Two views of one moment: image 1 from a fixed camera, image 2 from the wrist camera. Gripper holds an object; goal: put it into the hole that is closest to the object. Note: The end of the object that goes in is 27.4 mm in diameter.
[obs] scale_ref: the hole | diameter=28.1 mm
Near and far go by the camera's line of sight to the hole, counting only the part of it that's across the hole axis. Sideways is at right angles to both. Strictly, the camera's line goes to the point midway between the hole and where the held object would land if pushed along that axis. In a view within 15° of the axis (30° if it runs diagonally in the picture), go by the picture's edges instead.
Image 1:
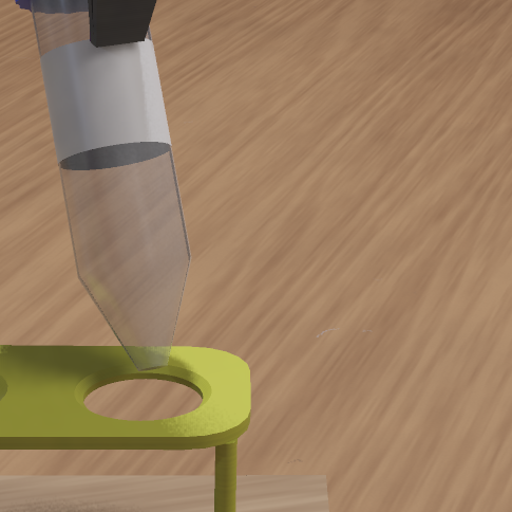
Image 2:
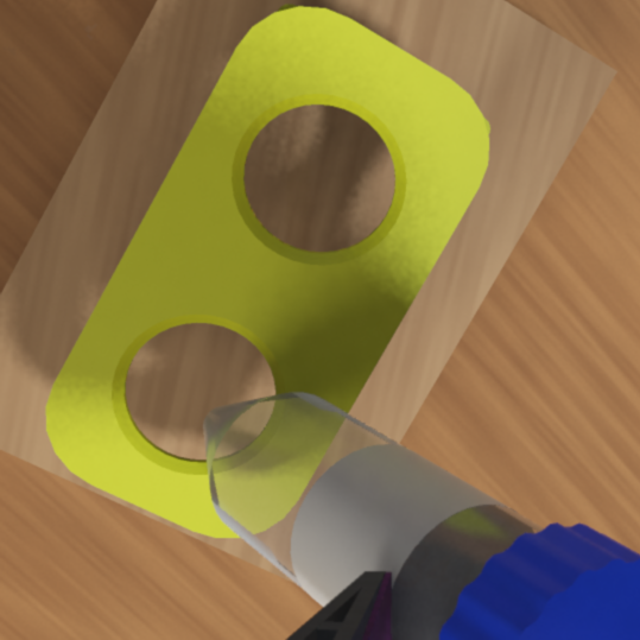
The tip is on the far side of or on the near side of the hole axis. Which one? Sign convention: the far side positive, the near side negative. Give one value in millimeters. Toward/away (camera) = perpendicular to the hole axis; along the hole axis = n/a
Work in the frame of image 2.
2.8
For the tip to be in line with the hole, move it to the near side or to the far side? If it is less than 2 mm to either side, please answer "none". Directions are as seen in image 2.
Near side
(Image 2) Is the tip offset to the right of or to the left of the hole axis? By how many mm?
5.3 mm right
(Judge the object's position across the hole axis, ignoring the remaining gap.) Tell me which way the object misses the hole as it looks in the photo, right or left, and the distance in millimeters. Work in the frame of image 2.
Right, 5.3 millimeters
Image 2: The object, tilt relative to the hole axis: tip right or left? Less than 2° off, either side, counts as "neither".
Left
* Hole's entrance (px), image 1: (143, 391)
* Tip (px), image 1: (152, 368)
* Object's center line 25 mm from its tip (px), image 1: (134, 266)
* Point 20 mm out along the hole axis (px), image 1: (143, 313)
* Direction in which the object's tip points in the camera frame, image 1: [0.20, 0.97, -0.13]
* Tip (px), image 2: (220, 423)
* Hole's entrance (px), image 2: (199, 395)
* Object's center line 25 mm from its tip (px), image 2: (284, 467)
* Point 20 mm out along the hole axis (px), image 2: (186, 428)
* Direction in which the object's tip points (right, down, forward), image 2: [-0.65, -0.25, 0.72]
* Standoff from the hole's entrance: 3.4 mm
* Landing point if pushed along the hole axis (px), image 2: (221, 417)
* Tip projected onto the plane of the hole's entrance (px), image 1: (152, 381)
